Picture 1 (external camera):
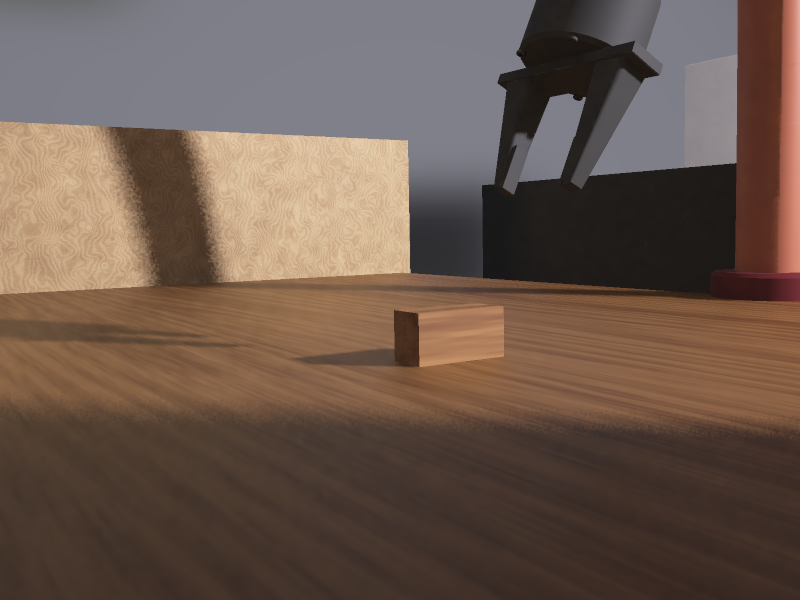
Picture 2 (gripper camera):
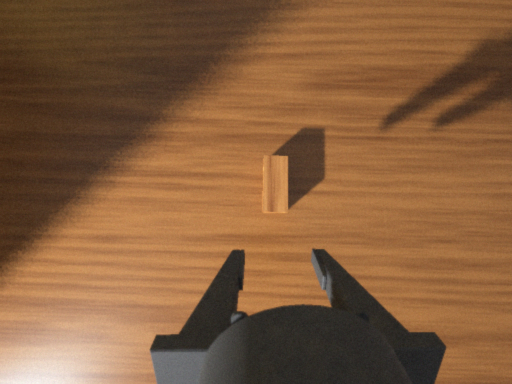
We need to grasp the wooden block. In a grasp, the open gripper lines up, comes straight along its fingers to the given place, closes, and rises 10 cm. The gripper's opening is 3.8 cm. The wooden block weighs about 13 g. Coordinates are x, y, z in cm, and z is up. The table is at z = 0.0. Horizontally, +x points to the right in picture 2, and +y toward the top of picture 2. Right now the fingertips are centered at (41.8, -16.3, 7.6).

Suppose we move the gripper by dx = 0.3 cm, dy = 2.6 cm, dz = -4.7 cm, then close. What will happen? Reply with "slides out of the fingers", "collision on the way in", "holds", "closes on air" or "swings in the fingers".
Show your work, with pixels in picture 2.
Open fingertips: (251, 211) and (300, 211)
Their height above the table: 3.0 cm
Way in: clear.
Between the pads: nothing. They close 0.6 cm short of it.
Answer: closes on air

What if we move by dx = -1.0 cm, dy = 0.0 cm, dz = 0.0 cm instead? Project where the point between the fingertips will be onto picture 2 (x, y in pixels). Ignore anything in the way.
(260, 254)

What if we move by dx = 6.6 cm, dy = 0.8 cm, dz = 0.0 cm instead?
(393, 240)

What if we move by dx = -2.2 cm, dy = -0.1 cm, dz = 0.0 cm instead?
(239, 256)

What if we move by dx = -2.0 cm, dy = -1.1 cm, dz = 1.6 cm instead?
(242, 281)
